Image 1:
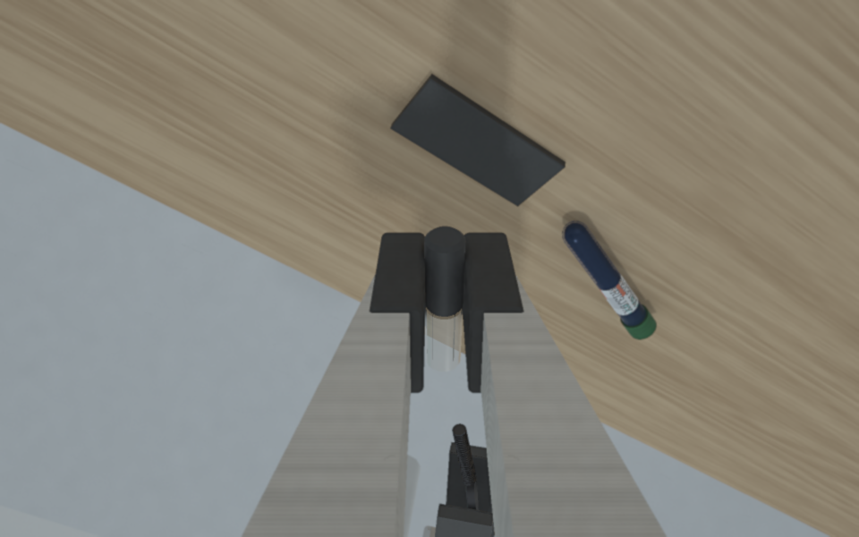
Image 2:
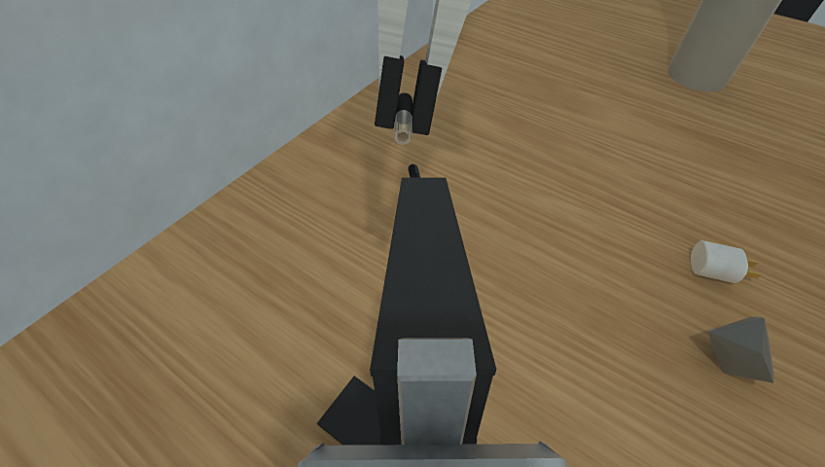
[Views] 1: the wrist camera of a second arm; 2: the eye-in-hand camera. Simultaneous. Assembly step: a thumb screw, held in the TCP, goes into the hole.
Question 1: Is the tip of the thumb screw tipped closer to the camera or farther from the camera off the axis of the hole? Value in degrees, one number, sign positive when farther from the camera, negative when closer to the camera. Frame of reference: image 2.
2

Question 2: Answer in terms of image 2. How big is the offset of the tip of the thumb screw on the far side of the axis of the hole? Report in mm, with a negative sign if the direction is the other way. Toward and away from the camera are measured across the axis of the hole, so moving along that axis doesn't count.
-1.5

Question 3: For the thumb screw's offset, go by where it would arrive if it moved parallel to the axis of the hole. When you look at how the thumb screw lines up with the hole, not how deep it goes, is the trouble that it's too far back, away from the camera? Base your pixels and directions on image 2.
No

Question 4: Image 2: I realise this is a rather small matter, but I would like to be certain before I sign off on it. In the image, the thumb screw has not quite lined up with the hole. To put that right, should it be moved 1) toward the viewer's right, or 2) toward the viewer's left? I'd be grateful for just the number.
2

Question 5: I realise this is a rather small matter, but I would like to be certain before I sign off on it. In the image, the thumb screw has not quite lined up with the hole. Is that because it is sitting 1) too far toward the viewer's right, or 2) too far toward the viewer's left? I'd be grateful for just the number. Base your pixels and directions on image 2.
1

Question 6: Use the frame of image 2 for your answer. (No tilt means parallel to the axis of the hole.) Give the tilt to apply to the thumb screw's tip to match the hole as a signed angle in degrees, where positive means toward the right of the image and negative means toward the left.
+9°
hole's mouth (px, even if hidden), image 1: [443, 358]
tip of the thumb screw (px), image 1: [459, 429]
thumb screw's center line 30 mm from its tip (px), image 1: [472, 491]
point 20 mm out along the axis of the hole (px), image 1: [442, 407]
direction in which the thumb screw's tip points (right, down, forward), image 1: [-0.15, -0.76, -0.64]
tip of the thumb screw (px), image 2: [412, 167]
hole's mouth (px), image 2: [402, 136]
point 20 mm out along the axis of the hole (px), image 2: [401, 161]
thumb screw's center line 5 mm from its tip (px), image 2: [414, 174]
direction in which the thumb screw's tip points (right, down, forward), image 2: [-0.17, -0.65, 0.74]
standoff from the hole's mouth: 26.4 mm
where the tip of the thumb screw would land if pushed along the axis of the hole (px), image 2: [413, 134]
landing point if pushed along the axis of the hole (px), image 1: [462, 365]
